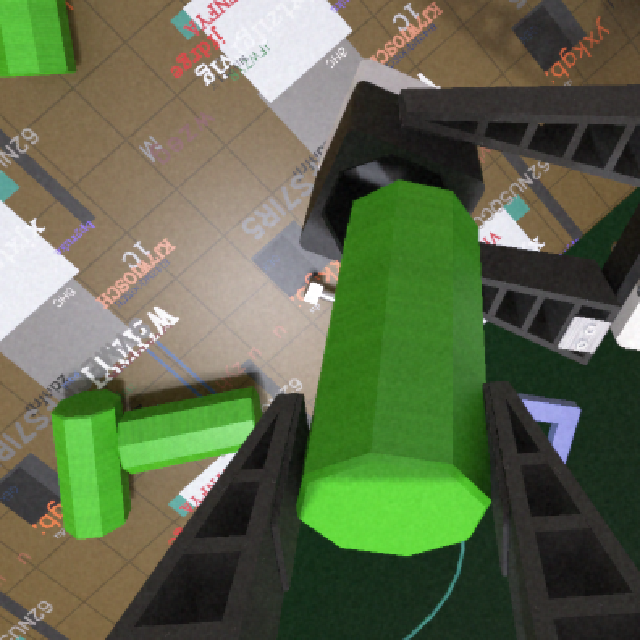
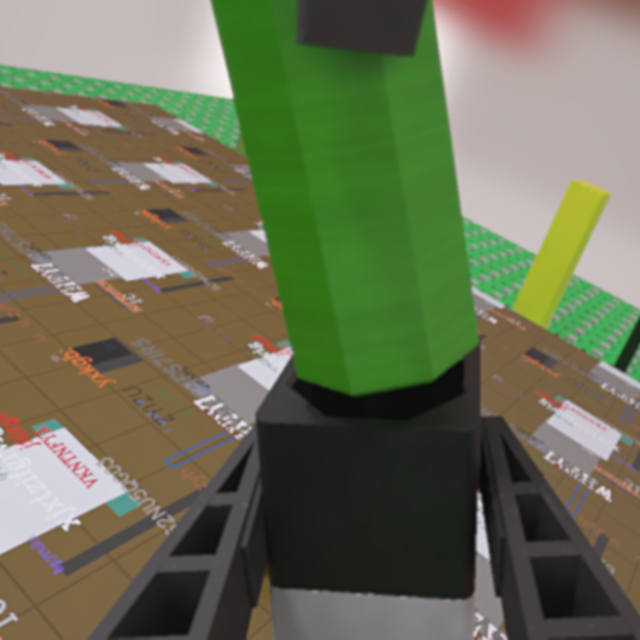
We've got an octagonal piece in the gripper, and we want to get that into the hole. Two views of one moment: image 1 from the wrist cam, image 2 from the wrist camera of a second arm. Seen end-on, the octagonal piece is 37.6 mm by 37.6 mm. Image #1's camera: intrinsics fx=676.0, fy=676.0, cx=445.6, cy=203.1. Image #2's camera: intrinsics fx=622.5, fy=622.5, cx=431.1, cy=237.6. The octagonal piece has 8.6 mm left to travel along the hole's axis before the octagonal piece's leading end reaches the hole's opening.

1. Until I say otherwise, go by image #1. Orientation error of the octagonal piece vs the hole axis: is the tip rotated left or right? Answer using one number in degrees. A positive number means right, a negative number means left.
2.4

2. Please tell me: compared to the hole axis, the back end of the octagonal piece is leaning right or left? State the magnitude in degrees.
2.4° left

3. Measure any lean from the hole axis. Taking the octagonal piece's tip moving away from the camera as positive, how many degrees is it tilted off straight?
-8.4°

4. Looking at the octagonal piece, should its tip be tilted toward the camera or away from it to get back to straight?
away

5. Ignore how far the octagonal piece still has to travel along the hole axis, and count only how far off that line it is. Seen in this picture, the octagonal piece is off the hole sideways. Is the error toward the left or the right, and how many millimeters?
Toward the right, 6 mm

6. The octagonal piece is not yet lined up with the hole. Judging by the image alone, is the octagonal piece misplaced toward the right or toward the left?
Toward the right
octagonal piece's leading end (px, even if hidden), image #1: (411, 231)
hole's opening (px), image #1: (390, 215)
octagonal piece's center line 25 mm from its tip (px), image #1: (407, 291)
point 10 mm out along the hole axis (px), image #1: (389, 233)
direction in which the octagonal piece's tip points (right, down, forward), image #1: [0.01, -0.62, 0.78]
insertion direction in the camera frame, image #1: [-0.04, -0.50, 0.86]
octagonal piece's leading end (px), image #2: (388, 348)
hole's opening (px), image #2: (381, 370)
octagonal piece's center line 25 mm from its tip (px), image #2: (368, 238)
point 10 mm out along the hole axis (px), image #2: (380, 330)
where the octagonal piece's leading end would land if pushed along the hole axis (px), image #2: (389, 383)
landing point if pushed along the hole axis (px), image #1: (411, 216)

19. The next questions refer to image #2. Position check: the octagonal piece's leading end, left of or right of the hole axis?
right

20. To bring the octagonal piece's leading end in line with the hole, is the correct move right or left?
left
